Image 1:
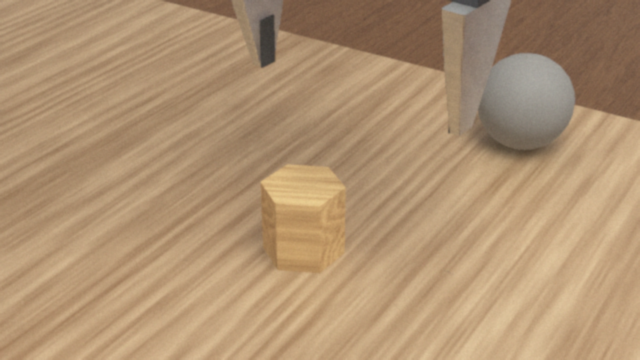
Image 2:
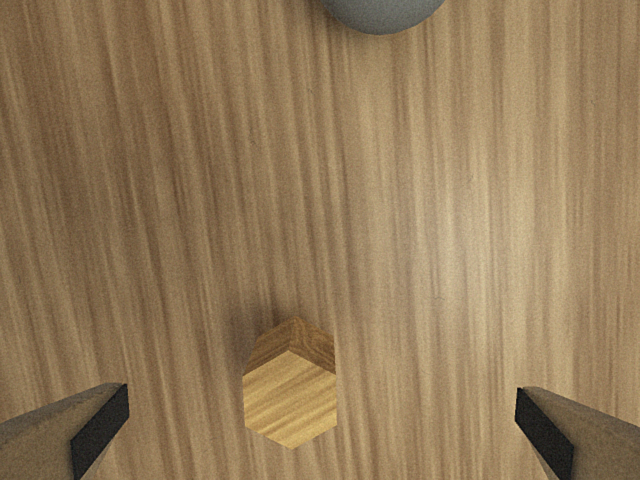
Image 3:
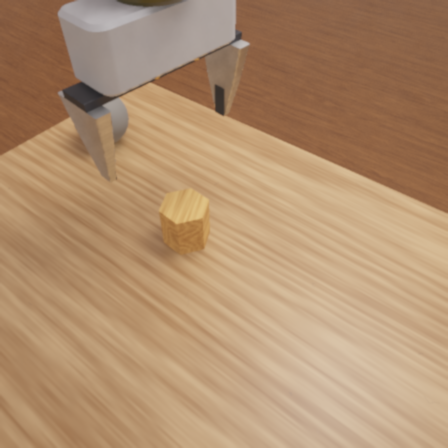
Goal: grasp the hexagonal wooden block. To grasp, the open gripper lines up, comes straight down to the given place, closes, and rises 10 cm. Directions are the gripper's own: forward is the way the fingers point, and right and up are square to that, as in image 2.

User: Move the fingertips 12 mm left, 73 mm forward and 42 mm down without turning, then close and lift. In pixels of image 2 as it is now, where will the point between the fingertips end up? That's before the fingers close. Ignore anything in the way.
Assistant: [296, 399]

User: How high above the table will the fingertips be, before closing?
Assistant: 8 mm

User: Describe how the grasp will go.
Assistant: It's held firmly, and lifts cleanly.

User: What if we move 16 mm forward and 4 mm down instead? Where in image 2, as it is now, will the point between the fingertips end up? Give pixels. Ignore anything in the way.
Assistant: [321, 387]

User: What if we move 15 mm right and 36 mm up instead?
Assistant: [377, 275]
